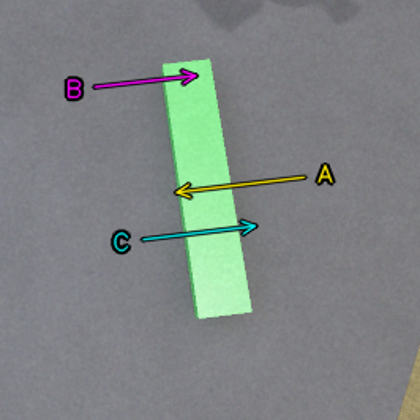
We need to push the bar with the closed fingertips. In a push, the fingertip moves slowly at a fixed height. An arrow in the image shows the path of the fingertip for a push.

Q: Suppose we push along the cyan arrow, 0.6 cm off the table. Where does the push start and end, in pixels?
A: From (142, 239) to (254, 226)

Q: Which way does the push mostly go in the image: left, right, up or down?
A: right

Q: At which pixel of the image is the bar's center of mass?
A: (202, 184)

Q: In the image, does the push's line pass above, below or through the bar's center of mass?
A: Below it

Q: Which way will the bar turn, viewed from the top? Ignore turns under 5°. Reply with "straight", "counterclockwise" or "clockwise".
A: counterclockwise
